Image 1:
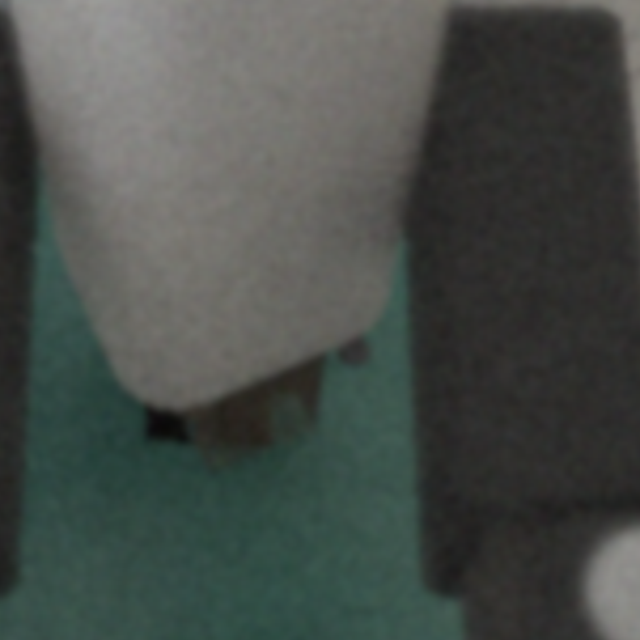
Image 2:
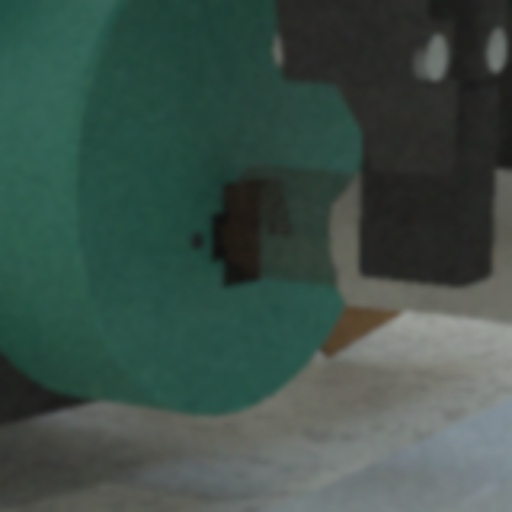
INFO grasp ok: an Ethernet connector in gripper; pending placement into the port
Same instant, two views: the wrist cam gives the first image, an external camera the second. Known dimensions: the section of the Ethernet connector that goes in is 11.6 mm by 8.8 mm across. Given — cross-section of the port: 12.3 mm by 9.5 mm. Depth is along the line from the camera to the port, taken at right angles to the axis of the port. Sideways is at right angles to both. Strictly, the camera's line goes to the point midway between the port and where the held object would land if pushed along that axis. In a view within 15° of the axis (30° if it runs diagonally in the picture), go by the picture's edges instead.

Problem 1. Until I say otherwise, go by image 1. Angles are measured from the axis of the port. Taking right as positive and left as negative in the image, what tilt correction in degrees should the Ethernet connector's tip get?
-8.7°

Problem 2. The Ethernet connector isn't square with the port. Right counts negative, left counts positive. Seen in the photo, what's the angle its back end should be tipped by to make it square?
-8.7°

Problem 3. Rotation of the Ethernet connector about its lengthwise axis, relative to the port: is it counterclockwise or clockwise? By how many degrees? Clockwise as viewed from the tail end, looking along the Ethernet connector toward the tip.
24.7 degrees counterclockwise

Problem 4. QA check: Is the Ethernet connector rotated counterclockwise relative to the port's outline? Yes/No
Yes

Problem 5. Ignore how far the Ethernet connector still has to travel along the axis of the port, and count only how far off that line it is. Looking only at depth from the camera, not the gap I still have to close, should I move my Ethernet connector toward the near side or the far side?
Toward the far side.

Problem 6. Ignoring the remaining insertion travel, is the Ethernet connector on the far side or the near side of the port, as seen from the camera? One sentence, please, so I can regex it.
It is on the near side.

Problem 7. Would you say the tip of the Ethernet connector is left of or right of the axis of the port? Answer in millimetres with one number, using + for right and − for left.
1.2

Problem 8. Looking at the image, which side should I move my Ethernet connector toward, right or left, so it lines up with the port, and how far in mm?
Left, 1.2 mm
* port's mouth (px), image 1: (208, 343)
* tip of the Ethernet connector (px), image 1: (220, 366)
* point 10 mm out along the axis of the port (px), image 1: (235, 280)
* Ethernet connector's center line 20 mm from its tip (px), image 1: (220, 216)
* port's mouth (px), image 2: (241, 233)
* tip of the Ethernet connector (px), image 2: (245, 219)
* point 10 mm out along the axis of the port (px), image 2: (309, 239)
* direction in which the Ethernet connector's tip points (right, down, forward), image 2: [-0.90, -0.06, 0.44]
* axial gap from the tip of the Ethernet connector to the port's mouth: 1.0 mm
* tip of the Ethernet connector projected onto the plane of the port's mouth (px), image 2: (238, 219)
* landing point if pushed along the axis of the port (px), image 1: (218, 371)
